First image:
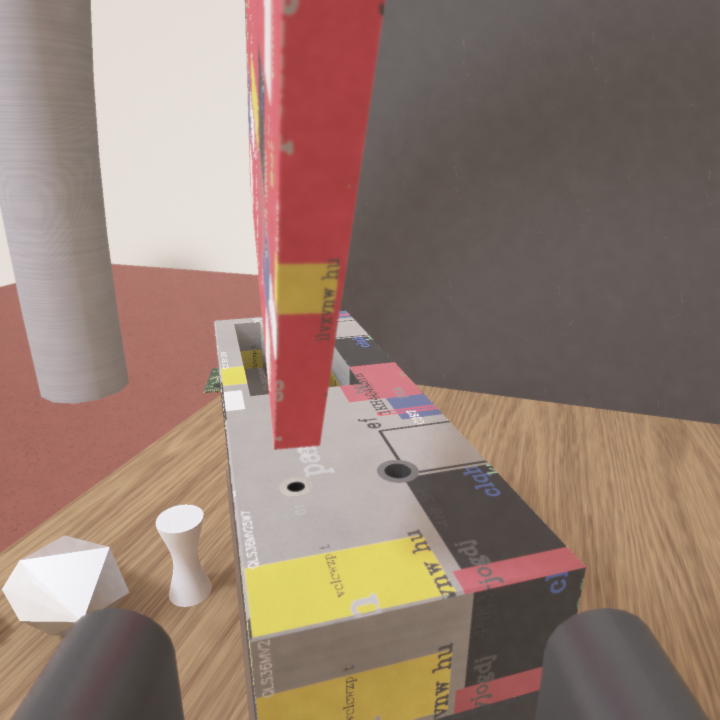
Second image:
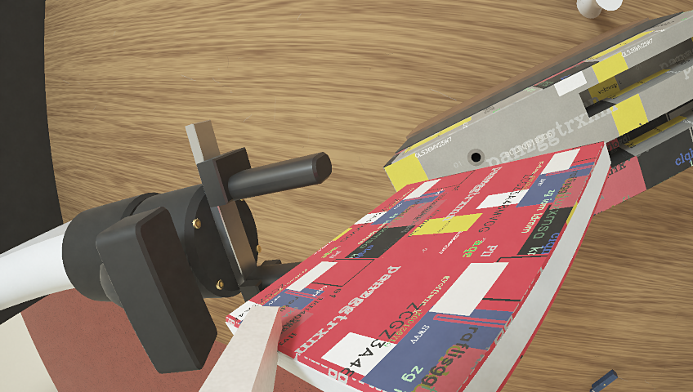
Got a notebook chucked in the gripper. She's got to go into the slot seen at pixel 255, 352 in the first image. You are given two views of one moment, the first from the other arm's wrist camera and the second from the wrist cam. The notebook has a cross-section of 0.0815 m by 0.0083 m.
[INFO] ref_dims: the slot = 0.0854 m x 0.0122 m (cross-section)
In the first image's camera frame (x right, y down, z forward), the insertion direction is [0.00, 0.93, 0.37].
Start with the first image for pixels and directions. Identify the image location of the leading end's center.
[278, 294]
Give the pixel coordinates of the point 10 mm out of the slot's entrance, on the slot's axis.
[254, 329]
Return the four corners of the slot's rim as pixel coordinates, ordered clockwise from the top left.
[234, 324], [259, 321], [286, 392], [250, 396]
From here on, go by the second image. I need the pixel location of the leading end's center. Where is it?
[495, 175]
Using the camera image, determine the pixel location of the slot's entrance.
[655, 69]
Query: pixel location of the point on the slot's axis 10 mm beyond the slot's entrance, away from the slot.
[665, 70]
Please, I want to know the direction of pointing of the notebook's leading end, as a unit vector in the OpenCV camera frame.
[0.69, -0.46, 0.56]
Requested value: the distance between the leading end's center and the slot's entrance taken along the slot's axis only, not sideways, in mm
46.9 mm
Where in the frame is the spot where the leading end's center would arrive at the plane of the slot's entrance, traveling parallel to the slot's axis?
[489, 149]
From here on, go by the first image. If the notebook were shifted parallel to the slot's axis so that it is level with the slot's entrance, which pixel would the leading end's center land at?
[288, 471]
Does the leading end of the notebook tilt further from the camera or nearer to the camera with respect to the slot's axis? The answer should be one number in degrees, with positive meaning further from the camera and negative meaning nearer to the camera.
30.5
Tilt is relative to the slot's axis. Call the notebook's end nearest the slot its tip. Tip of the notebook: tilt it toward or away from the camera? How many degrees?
Toward, 30.5°
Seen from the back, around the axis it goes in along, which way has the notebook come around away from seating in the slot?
Clockwise
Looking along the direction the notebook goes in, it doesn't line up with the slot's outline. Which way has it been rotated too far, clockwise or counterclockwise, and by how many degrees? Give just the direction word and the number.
clockwise 3.6
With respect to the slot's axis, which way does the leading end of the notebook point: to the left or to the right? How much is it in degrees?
Left, 2.3°
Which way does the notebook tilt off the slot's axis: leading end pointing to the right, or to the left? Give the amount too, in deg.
Left, 2.3°
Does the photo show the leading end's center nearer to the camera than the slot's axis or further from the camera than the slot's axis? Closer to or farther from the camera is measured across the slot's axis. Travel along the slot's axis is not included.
Nearer
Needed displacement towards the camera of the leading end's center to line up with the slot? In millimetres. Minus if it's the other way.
-92.1
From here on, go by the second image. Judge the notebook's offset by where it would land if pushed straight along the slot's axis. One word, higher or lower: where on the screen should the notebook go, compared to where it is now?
higher
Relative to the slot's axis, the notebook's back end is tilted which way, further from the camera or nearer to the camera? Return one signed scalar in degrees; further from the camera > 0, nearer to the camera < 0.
-24.1
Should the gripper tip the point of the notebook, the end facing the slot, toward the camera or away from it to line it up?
Toward the camera
